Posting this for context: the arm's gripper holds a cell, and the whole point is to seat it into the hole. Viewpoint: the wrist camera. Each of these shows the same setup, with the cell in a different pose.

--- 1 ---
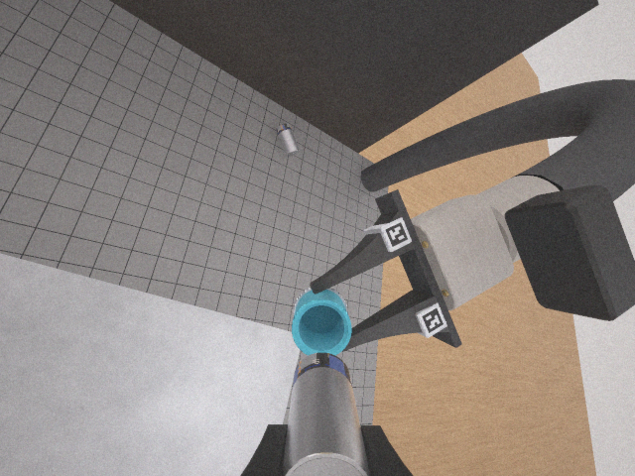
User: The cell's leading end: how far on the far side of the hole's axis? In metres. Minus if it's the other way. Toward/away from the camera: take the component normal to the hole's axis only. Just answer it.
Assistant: 0.012
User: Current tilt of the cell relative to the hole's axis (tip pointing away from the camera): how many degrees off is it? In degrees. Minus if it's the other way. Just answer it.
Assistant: -6

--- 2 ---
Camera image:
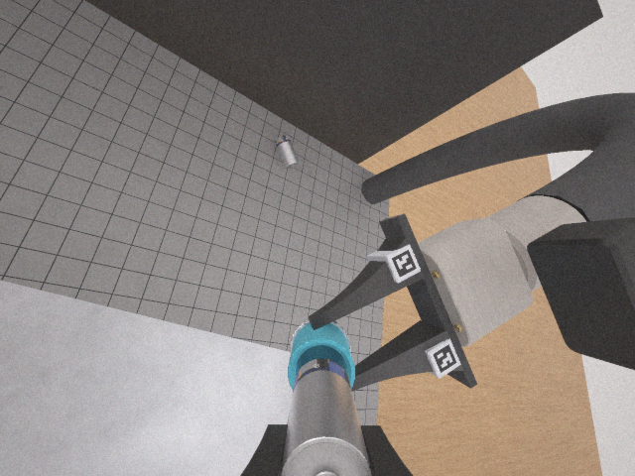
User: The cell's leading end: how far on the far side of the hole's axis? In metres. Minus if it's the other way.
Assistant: 0.000
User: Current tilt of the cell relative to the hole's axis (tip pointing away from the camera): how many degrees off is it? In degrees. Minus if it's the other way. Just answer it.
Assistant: 0

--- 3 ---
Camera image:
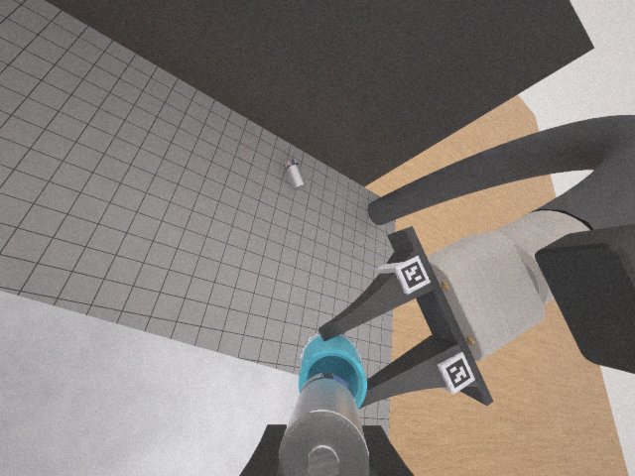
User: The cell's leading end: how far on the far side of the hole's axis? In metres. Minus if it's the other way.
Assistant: 0.003
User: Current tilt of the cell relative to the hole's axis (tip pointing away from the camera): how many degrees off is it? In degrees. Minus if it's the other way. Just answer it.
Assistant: 10

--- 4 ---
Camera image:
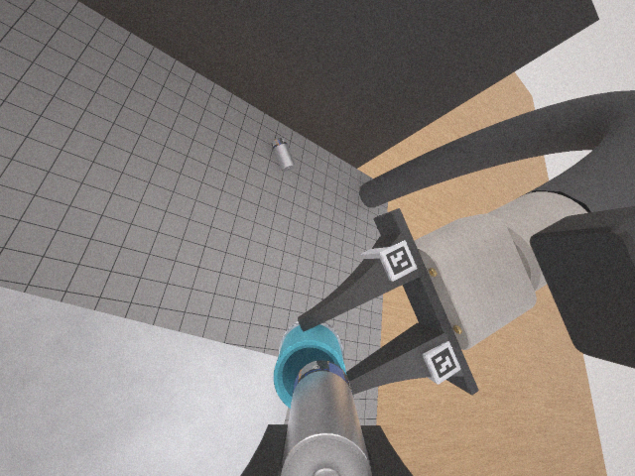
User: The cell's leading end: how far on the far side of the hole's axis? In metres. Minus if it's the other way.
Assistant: 0.004
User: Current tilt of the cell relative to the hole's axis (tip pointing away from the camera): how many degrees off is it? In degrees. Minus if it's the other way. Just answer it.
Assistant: 0

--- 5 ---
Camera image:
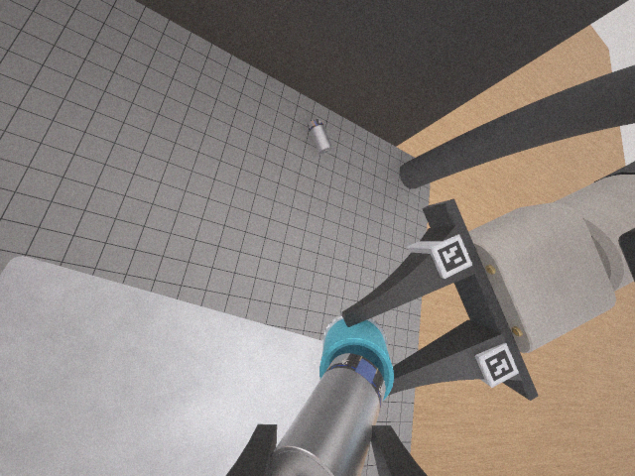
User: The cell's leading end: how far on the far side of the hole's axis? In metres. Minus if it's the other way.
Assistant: 0.000
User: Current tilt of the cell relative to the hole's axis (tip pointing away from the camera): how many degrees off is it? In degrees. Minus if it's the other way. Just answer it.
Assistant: -6

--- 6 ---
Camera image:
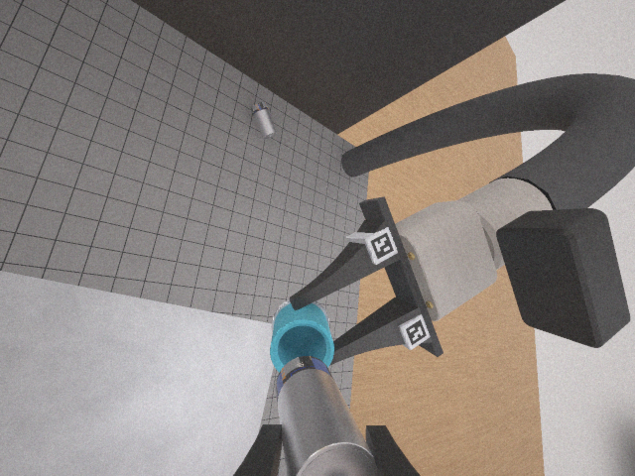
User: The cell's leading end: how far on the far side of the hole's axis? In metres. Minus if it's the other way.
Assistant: 0.004
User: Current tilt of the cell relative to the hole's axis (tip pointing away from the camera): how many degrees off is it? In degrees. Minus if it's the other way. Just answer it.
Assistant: 2

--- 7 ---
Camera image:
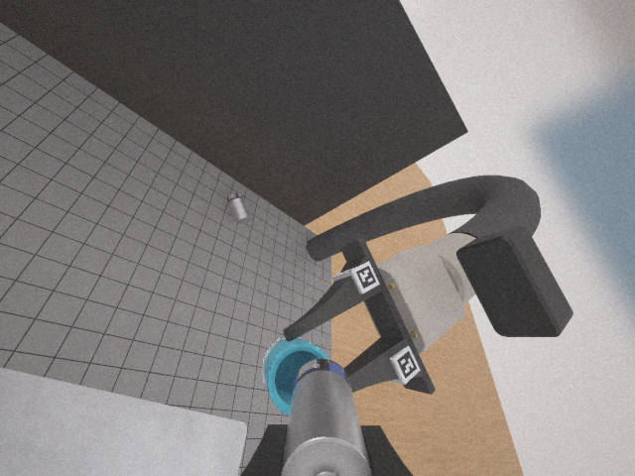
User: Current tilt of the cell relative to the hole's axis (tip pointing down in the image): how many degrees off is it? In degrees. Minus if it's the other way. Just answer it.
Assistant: -15
